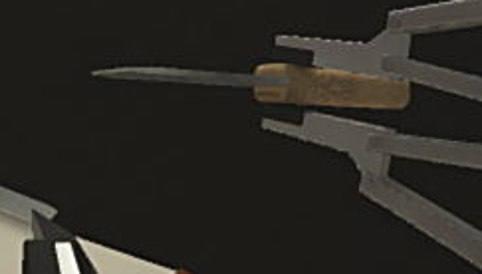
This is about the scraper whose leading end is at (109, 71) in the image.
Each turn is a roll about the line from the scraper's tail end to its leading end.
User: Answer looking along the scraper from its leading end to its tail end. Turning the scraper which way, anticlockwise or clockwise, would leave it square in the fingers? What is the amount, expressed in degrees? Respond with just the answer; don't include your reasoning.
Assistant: 11 degrees clockwise

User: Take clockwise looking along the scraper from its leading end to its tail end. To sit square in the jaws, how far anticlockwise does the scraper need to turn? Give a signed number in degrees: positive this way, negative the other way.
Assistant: -11

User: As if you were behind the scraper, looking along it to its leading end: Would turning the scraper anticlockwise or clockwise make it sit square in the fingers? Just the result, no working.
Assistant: anticlockwise
